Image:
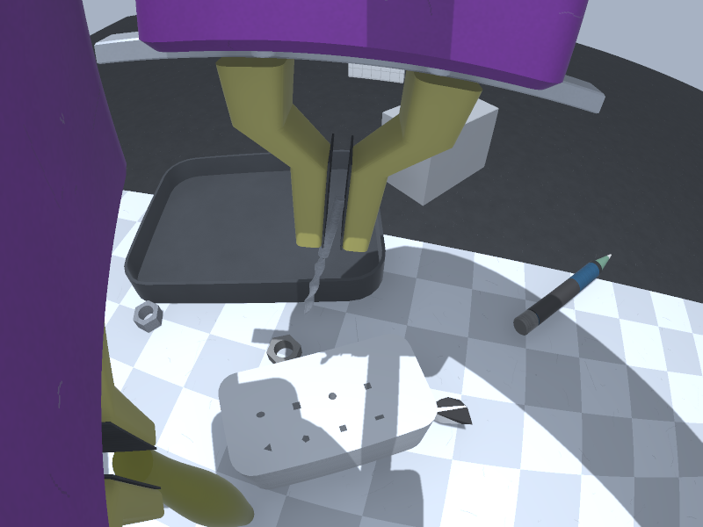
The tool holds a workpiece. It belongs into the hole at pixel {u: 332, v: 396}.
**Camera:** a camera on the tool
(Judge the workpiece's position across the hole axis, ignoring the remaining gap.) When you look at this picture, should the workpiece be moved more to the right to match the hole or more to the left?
right

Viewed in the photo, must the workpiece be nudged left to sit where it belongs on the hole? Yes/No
No

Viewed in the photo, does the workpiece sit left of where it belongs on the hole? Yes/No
Yes

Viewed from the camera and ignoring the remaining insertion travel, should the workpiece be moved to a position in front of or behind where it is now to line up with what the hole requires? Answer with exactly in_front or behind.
in_front

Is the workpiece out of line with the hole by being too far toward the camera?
No

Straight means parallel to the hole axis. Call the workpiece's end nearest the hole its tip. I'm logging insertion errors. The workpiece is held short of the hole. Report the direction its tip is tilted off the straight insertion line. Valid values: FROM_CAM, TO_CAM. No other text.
TO_CAM

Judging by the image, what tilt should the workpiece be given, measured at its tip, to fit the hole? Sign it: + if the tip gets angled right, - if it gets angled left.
16°
